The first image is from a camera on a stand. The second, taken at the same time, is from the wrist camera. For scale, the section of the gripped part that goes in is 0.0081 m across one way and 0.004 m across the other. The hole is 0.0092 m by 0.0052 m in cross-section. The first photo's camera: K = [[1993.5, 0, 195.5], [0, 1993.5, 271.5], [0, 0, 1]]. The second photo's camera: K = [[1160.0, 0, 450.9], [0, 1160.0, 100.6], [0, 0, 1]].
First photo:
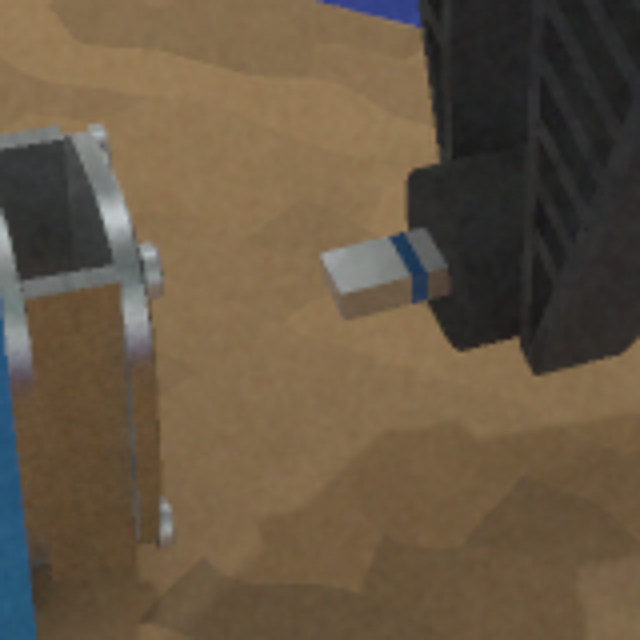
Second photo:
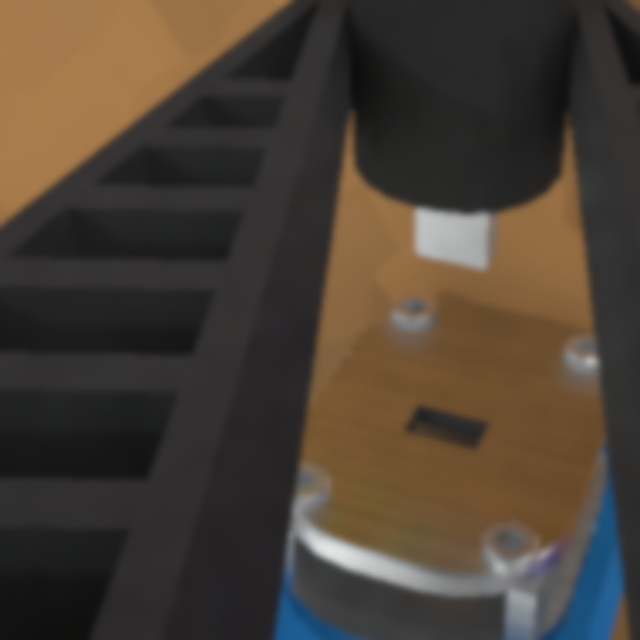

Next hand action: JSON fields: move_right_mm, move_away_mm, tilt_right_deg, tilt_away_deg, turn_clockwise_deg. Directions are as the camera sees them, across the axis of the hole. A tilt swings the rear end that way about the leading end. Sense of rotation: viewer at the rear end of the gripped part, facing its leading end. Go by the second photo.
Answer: {"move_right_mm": -0.3, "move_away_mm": 0.1, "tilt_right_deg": 1, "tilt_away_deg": 5, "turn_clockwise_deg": 0}
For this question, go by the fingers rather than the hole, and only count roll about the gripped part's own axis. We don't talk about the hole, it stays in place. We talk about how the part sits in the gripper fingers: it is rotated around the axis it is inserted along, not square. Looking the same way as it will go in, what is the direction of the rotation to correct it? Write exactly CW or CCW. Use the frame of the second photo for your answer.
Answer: CCW
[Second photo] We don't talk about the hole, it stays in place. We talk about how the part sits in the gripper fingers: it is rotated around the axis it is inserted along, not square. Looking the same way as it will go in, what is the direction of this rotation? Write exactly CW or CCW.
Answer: CW
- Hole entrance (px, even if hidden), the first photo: (120, 324)
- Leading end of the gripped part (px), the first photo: (331, 287)
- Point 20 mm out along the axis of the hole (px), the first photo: (291, 293)
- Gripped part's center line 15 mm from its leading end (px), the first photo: (455, 255)
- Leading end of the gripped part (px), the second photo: (456, 251)
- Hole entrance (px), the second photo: (446, 426)
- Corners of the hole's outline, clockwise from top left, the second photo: (418, 404), (489, 422), (476, 450), (403, 431)
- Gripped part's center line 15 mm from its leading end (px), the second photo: (458, 137)
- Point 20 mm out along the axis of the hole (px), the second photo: (452, 287)
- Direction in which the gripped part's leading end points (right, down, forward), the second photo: [-0.01, 0.86, 0.51]
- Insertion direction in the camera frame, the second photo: [-0.04, 0.90, 0.43]
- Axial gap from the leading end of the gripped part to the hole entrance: 25 mm
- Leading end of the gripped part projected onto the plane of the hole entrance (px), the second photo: (448, 427)
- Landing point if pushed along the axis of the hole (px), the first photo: (121, 325)
